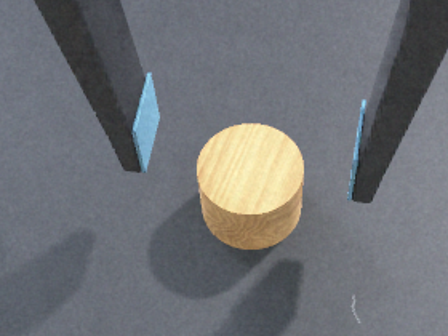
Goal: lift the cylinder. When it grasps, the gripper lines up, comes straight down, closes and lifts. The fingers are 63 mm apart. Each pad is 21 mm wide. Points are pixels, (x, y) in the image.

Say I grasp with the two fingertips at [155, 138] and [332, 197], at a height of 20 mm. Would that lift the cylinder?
Yes.
